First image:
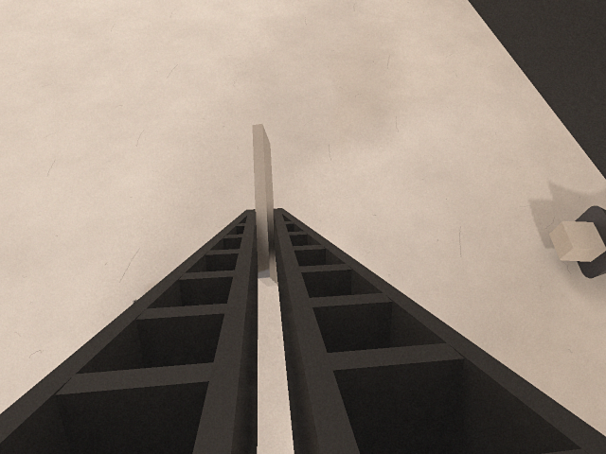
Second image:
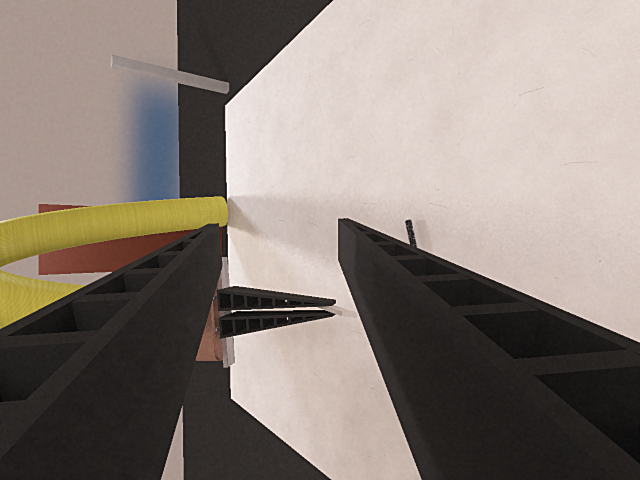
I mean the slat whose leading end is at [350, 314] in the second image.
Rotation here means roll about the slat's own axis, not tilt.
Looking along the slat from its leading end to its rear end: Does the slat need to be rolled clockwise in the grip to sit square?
no

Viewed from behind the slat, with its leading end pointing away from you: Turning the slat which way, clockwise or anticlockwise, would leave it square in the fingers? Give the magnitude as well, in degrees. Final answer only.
12° clockwise
